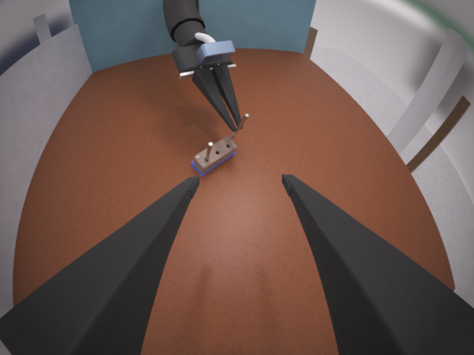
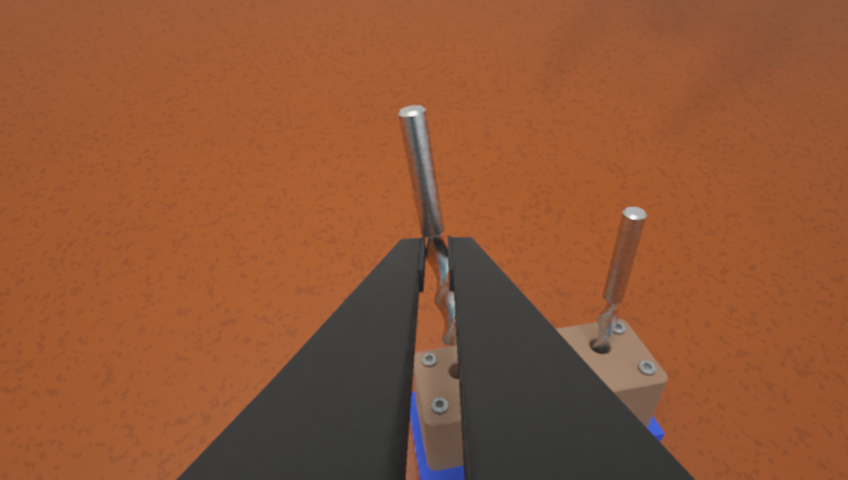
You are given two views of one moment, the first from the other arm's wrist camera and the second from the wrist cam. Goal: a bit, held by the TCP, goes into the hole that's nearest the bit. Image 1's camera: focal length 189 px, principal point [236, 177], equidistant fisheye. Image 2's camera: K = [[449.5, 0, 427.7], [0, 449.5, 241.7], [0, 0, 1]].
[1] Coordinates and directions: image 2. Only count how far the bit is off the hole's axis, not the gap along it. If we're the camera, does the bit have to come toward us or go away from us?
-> away from us
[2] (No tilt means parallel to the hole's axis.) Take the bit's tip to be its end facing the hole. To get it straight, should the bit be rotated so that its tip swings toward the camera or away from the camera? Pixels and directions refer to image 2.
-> Away from the camera
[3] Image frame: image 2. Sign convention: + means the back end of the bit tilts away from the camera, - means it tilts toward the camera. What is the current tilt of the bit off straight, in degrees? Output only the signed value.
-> +2
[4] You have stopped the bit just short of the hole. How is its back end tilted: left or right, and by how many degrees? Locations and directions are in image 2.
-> Left, 7°
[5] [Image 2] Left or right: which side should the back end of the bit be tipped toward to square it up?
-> Right
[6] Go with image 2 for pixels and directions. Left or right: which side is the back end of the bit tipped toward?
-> Left
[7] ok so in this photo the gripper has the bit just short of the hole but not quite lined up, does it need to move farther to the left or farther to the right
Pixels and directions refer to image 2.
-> farther to the right
